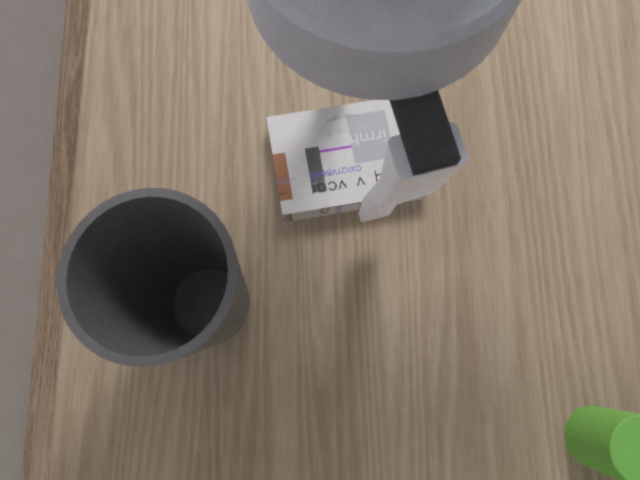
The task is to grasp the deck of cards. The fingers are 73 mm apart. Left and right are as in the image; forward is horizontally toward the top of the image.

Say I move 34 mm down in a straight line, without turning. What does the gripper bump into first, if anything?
The table
